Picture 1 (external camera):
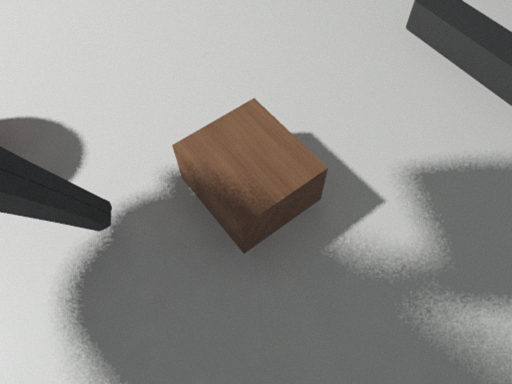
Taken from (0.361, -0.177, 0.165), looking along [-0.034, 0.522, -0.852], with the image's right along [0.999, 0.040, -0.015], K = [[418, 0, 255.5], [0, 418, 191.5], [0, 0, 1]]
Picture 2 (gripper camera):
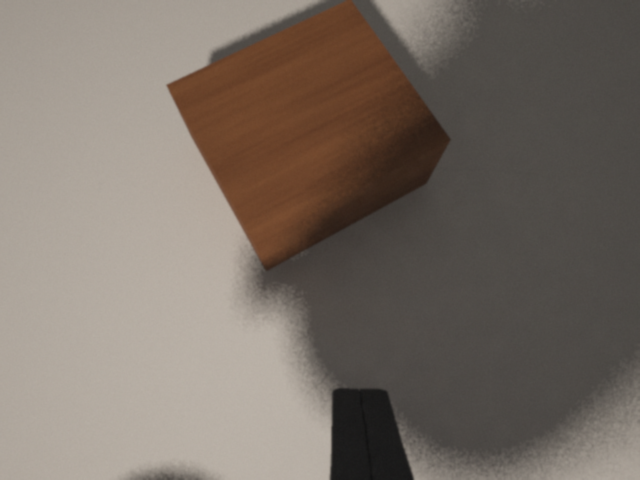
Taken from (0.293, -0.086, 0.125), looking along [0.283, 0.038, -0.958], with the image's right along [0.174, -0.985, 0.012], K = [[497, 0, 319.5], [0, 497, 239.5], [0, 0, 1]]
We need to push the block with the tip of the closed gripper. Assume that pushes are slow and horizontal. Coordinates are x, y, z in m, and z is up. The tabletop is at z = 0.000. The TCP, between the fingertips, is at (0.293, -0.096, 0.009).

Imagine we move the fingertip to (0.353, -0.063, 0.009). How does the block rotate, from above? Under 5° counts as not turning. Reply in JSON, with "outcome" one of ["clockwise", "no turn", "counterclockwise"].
{"outcome": "clockwise"}

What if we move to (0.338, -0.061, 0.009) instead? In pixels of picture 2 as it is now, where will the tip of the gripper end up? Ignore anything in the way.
(247, 183)
